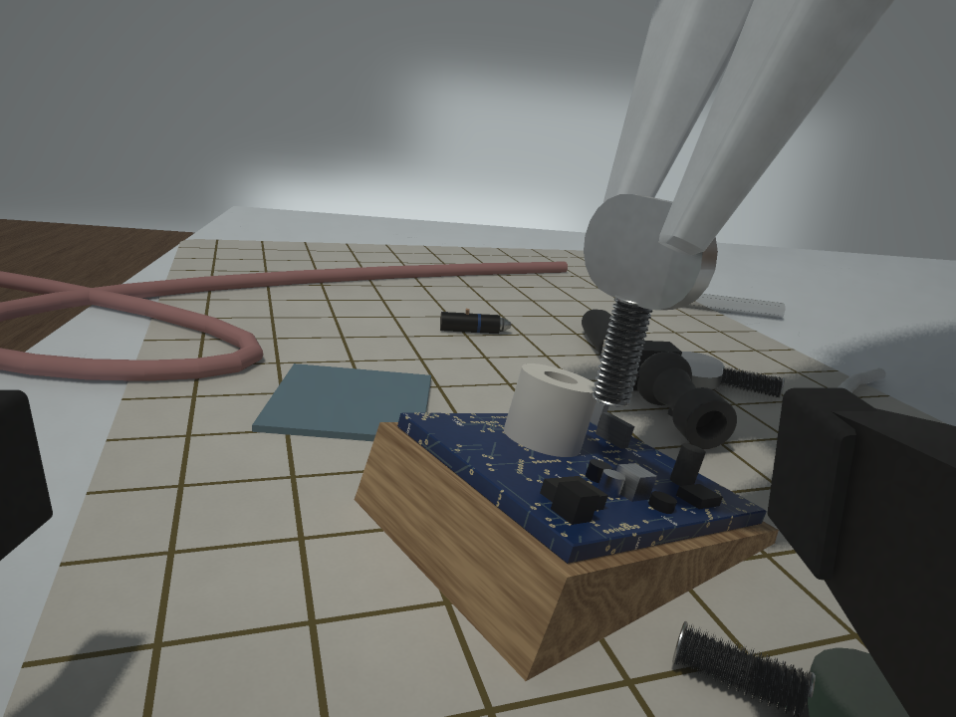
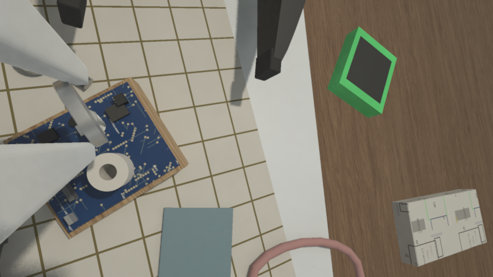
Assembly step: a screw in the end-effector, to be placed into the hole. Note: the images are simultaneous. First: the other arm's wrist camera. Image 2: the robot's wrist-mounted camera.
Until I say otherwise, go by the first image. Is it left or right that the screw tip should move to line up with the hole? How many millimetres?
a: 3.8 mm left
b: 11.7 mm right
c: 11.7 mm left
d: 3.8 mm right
c
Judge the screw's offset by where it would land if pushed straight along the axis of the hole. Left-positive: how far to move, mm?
11.7 mm
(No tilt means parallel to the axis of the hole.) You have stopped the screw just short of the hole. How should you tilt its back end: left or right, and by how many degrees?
Right, 4.5°
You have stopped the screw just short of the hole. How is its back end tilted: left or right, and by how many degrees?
Left, 4.5°
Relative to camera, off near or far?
Near
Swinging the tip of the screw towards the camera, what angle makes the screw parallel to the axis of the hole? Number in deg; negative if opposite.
6.2
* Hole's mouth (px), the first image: (560,377)
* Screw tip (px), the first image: (610,400)
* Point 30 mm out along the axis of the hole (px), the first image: (598,253)
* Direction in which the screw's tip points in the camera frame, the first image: [-0.16, 0.94, 0.31]
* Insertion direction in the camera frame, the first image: [-0.26, 0.94, 0.22]
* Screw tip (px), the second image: (97,127)
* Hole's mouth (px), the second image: (107,172)
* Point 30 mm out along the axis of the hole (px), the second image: (86,177)
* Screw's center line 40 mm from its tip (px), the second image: (75,107)
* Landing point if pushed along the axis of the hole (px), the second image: (98,127)
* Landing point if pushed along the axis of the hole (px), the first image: (606,413)
